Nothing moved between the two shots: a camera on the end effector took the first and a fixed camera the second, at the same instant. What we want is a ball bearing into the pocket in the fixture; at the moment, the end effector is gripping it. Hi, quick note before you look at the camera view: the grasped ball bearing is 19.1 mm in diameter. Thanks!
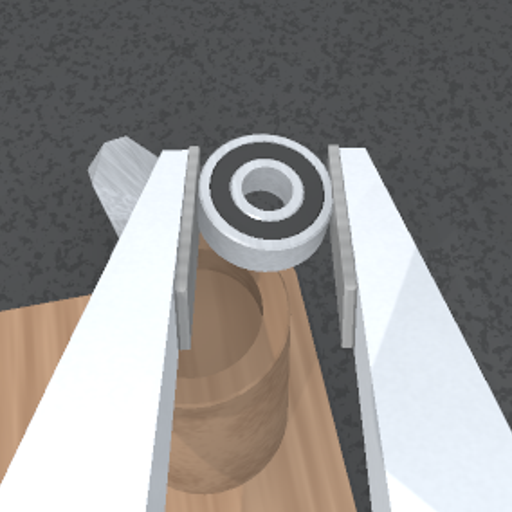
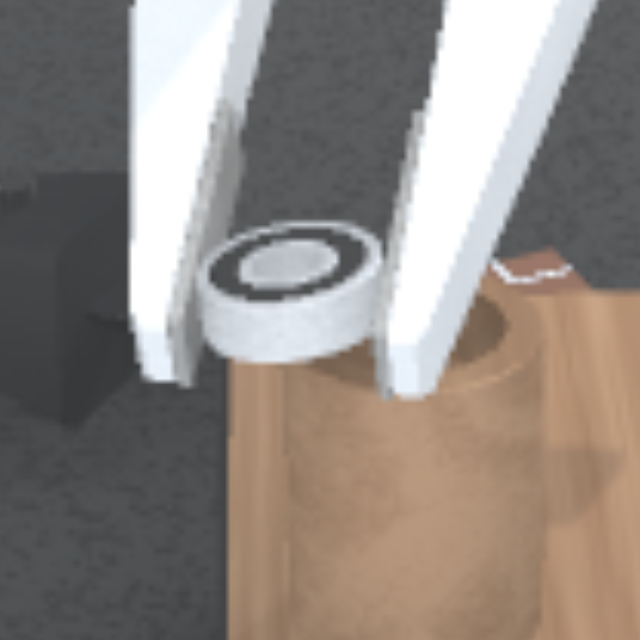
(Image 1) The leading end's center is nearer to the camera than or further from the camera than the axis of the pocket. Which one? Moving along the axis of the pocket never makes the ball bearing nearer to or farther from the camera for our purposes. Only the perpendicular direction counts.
further

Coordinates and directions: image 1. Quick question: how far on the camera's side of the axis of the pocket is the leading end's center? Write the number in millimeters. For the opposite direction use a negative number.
-11.0

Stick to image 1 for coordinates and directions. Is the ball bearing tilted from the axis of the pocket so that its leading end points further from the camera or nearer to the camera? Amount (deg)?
further, 1 deg

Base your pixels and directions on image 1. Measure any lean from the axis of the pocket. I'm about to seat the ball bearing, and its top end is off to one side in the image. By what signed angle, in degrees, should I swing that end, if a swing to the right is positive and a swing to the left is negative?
-7°
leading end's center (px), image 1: [262, 211]
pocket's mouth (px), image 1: [193, 310]
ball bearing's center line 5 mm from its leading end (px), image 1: [266, 193]
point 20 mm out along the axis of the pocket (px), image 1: [183, 237]
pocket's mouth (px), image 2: [412, 326]
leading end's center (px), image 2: [297, 316]
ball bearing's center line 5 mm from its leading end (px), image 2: [289, 273]
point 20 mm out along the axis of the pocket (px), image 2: [410, 156]
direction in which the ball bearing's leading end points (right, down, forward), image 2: [0.10, 0.88, 0.46]
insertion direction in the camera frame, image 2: [-0.03, 0.88, 0.47]
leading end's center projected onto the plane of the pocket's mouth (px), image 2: [299, 376]
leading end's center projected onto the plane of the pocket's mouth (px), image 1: [262, 237]

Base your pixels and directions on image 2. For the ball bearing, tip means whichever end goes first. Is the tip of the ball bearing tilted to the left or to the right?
The tip is tilted to the right.

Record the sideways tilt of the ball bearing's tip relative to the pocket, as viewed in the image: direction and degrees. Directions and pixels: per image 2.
Right, 7°
